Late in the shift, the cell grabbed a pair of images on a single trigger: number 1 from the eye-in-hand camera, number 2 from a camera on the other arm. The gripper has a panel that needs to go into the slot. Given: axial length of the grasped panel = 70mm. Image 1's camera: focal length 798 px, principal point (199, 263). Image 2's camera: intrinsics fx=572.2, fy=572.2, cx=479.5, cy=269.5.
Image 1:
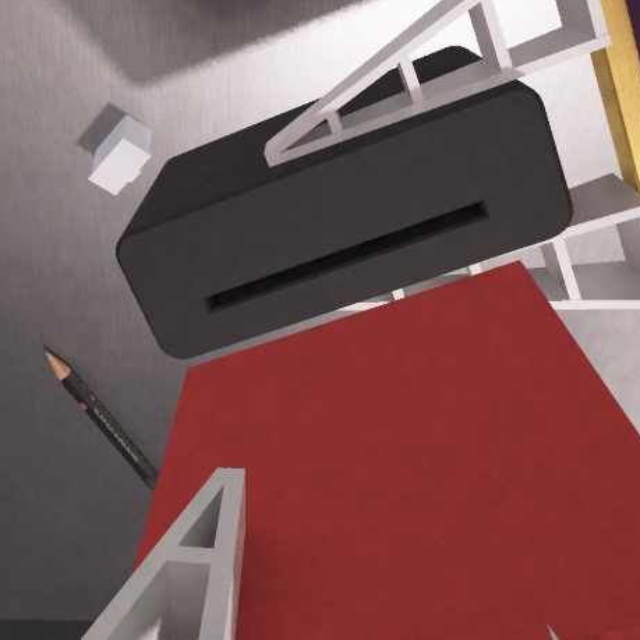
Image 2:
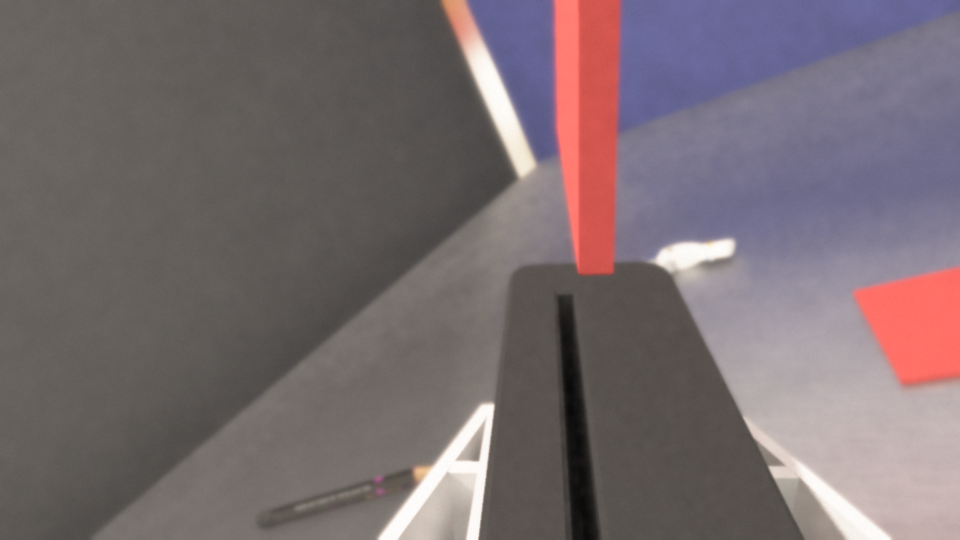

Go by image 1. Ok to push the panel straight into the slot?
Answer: Yes. It's lined up and straight, so push it straight in.

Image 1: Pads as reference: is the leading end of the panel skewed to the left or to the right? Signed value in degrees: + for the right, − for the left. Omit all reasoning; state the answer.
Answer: 0

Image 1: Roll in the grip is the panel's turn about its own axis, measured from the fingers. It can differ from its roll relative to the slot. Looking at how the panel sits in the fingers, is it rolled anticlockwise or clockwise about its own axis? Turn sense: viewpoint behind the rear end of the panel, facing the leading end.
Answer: Anticlockwise
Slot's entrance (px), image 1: (339, 259)
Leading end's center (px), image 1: (347, 322)
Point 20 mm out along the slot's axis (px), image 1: (344, 300)
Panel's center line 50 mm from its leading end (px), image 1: (371, 526)
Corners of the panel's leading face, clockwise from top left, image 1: (188, 367), (519, 259), (523, 272), (193, 378)
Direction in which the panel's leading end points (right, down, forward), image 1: [0.12, -0.37, 0.92]
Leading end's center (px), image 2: (574, 174)
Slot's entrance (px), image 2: (573, 384)
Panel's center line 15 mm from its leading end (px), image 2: (573, 35)
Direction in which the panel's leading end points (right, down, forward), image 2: [0.07, 0.92, 0.40]
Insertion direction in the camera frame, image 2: [0.07, 0.91, 0.40]
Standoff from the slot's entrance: 29 mm
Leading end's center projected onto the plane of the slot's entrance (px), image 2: (574, 384)
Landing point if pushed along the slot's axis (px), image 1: (338, 258)
